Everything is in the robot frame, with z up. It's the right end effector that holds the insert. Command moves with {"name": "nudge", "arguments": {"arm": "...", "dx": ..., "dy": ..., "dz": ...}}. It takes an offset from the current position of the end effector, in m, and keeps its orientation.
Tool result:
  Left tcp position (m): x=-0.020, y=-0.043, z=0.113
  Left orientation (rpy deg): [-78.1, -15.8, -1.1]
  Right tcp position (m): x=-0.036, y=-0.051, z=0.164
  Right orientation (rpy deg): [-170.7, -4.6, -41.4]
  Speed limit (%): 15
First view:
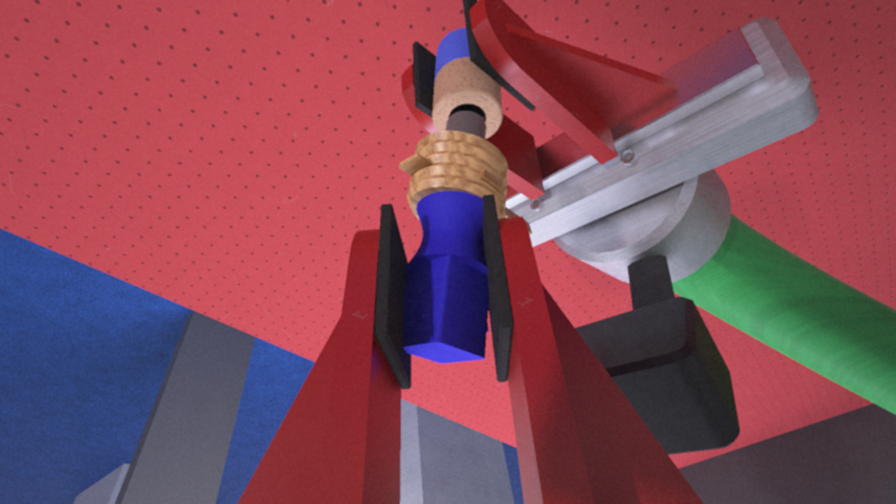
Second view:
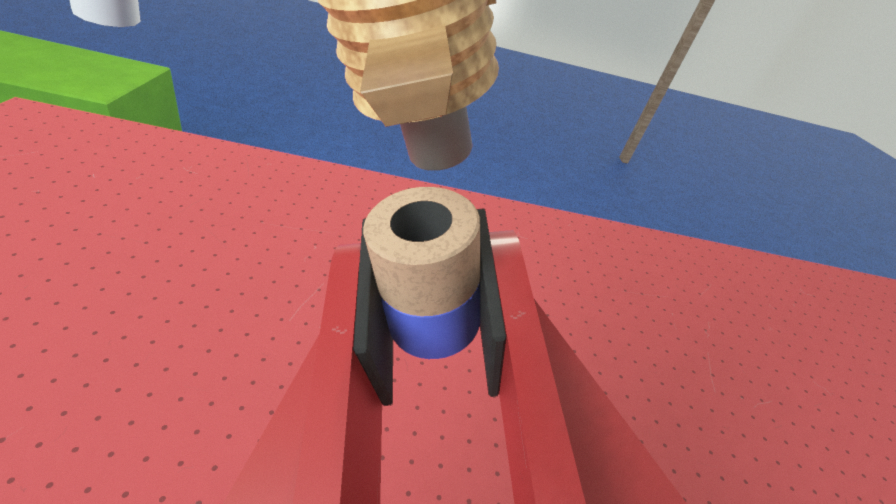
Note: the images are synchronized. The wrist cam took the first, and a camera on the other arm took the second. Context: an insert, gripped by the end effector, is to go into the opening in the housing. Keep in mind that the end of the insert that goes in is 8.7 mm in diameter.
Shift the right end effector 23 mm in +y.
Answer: {"name": "nudge", "arguments": {"arm": "right", "dx": 0.000, "dy": 0.023, "dz": 0.000}}
